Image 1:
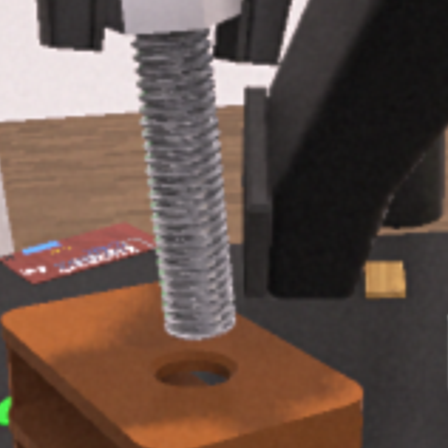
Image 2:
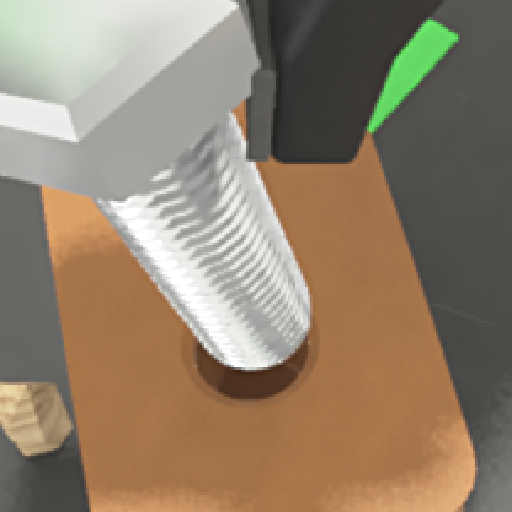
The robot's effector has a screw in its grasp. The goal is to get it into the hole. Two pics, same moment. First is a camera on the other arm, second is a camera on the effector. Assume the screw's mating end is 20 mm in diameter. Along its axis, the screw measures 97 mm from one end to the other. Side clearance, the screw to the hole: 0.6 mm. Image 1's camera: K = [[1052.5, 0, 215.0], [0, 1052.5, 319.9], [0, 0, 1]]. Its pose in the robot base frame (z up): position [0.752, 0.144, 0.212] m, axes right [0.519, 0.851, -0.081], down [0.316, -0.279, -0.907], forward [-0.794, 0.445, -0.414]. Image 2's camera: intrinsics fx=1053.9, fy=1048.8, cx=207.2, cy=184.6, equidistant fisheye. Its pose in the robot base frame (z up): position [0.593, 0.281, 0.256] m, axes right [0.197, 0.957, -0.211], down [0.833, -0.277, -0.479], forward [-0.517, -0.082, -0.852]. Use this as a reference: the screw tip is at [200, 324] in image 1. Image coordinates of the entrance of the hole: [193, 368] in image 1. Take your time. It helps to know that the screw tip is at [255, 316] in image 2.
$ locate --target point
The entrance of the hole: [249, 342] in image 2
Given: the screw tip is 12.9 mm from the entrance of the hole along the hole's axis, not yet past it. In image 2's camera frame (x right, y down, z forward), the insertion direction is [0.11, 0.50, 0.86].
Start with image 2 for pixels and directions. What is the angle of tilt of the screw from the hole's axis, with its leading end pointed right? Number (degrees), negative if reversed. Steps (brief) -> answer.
Leading end at [255, 316]
50 mm back along its center line: [181, 189]
If it were straight, that would be at [227, 163]
The difference has a component of 50.3 px left
At about 7.82 px/mm, that's 50.3 / 7.82 = 6.4 mm
Its back end leans asin(6.4 / 50) = 7° that way, so its leading end points right
Answer: 7
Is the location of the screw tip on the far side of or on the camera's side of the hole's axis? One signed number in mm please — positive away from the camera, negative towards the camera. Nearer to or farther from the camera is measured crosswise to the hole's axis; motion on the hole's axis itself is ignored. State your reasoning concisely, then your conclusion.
Image 2: leading end at [255, 316], hole at [249, 342]
Image 1: leading end at [200, 324], hole at [193, 368]
Let g be the gap along the axis, d the offset away from image 2's camera, and s the offset to the right in image 2
s ≈ 1.9 mm
In image 2 it looks 4.2 mm out along the axis: 0.38 g + 0.93 d - 0.01 s = 4.2
In image 1 it looks 11.9 mm out along the axis: 0.91 g + 0.36 d + 0.19 s = 11.9
Solving: g = 13.0 mm, d = -0.8 mm
Answer: -0.8
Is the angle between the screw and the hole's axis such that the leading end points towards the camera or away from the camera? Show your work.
Leading end at [255, 316]
50 mm back along its center line: [181, 189]
If it were straight, that would be at [227, 163]
The difference has a component of 15.4 px towards the camera
At about 6.63 px/mm, that's 15.4 / 6.63 = 2.3 mm
Its back end leans asin(2.3 / 50) = 3° that way, so its leading end points away from the camera
Answer: away
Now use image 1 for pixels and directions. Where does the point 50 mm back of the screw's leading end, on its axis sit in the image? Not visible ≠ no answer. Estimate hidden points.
[182, 149]
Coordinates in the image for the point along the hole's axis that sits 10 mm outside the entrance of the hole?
[193, 334]
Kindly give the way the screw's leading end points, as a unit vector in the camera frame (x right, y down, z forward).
[0.08, 0.88, 0.46]
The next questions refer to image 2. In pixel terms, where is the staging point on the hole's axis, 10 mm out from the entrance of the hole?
[245, 321]
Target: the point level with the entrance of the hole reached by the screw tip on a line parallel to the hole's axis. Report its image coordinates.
[260, 344]
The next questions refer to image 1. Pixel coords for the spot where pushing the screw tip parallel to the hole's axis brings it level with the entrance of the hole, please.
[200, 367]
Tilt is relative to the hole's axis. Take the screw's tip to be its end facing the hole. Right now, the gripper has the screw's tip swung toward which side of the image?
Right
